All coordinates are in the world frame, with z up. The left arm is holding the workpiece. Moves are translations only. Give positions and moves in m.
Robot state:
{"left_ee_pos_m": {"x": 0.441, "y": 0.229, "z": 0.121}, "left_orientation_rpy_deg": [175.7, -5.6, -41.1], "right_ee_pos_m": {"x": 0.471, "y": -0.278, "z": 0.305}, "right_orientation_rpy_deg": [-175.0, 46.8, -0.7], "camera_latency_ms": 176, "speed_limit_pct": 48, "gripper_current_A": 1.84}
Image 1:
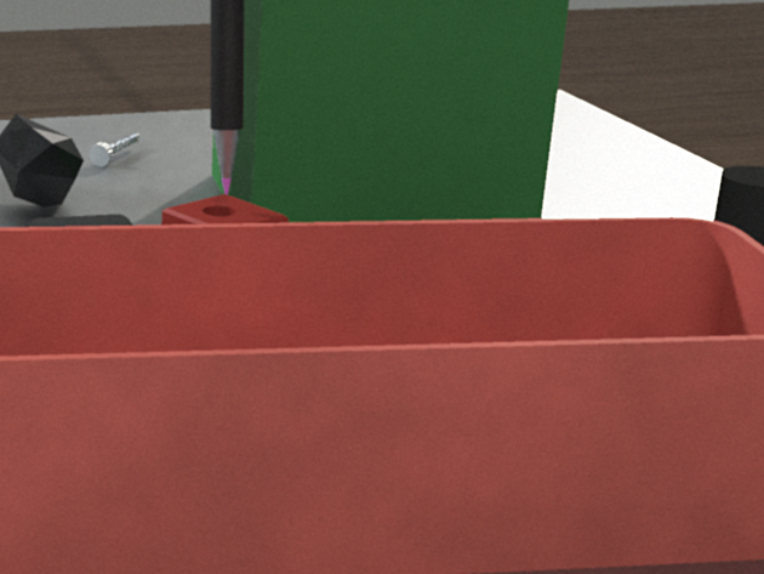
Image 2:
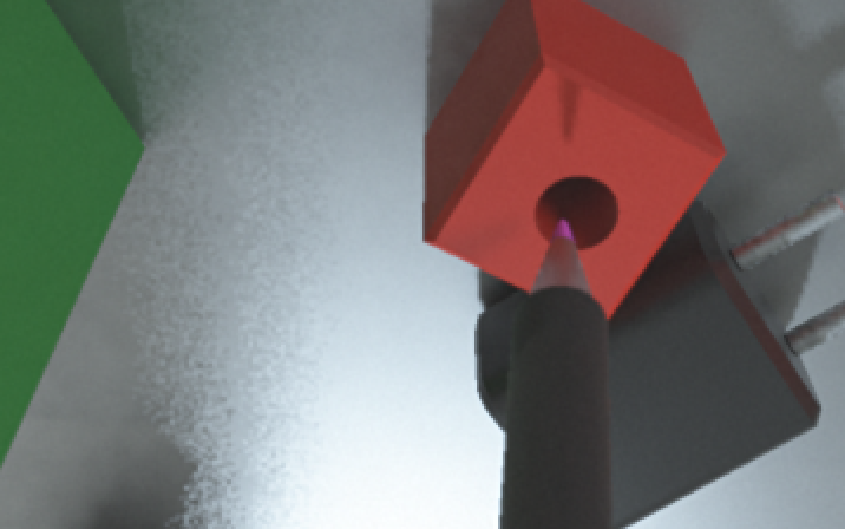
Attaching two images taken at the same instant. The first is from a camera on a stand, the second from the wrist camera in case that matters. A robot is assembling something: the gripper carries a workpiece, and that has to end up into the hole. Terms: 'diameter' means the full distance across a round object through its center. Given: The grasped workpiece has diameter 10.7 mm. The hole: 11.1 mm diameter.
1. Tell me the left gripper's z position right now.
0.121 m
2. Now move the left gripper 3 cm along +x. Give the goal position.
{"x": 0.471, "y": 0.229, "z": 0.121}
